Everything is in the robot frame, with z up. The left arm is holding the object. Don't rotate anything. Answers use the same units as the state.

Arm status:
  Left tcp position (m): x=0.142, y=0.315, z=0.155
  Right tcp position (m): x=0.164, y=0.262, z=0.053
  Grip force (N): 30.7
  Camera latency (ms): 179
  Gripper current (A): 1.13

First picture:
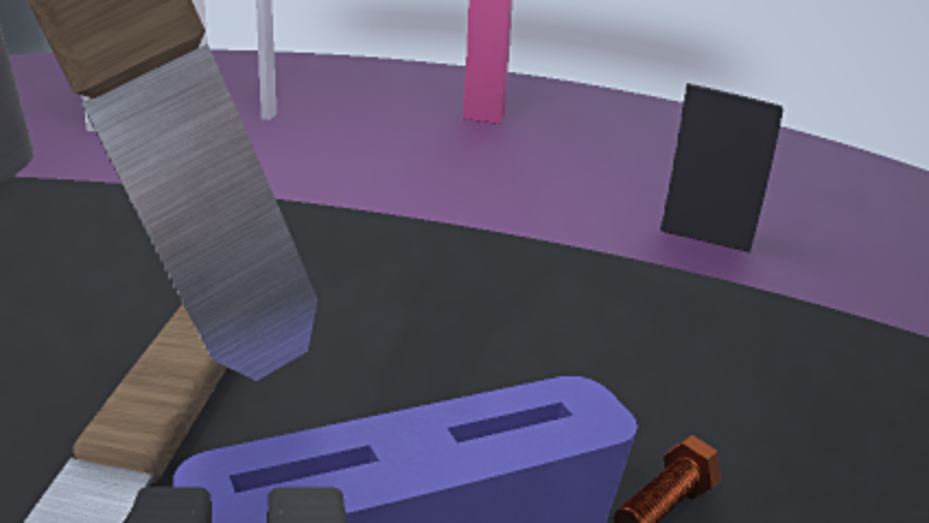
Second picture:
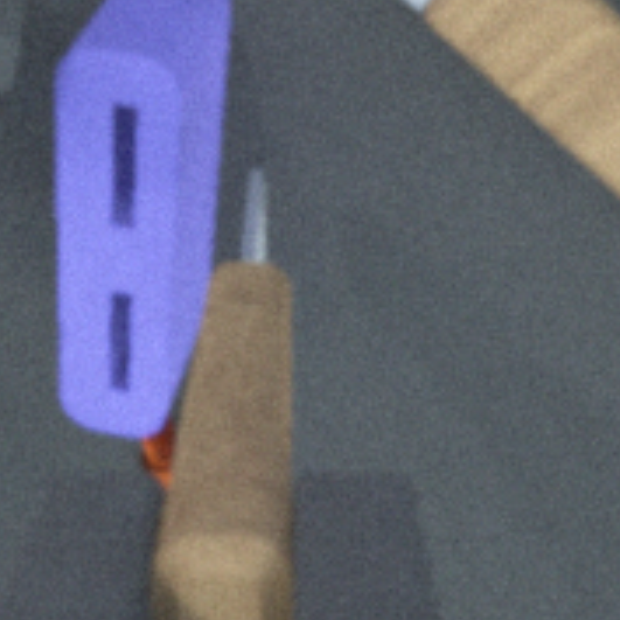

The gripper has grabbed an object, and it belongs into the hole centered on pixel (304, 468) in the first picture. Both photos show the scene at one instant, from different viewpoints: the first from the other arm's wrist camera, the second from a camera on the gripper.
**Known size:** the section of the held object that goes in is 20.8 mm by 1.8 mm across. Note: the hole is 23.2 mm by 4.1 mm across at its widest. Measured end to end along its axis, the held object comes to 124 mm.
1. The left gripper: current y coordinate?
0.315 m
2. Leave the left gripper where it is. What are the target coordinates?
x=0.142, y=0.315, z=0.155
